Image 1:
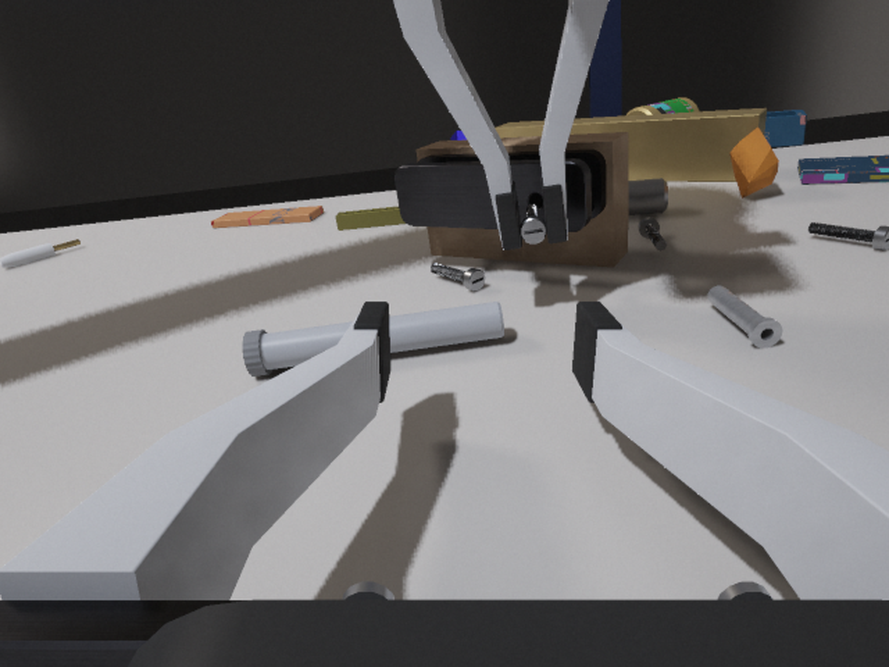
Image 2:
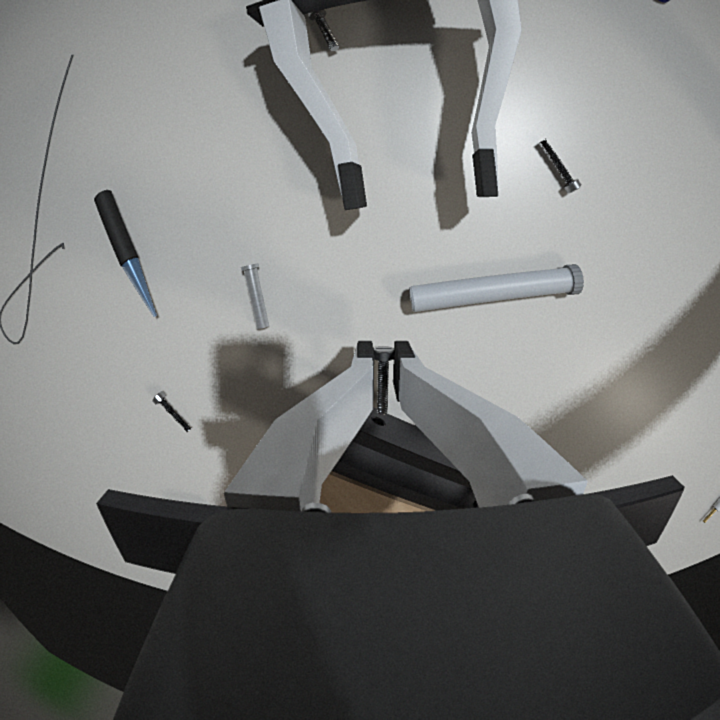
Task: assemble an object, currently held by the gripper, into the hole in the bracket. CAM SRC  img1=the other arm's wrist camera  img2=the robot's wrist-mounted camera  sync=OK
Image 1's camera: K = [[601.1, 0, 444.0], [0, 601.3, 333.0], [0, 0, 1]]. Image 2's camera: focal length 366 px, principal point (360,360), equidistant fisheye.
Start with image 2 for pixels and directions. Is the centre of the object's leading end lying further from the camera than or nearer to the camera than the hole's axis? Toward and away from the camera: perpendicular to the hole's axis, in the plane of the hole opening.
Further
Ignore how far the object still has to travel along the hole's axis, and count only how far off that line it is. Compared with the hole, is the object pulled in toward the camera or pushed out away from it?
Pushed out
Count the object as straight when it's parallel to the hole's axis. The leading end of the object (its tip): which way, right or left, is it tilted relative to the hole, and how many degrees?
Right, 24°
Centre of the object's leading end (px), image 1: (532,210)
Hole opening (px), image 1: (535,201)
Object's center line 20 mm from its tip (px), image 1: (533,223)
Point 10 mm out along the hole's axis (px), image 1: (525,208)
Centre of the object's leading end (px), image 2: (382,412)
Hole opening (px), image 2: (378,421)
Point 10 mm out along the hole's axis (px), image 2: (388,403)
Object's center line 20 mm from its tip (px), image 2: (383,370)
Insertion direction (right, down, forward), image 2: [-0.41, 0.85, 0.31]
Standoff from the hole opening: 3.6 mm
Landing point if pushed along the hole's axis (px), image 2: (378,418)
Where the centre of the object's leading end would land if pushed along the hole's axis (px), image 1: (536,207)
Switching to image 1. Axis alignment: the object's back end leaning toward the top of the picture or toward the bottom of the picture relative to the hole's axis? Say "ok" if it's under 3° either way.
Up
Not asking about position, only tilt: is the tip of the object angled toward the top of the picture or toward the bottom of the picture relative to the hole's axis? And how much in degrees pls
4° down
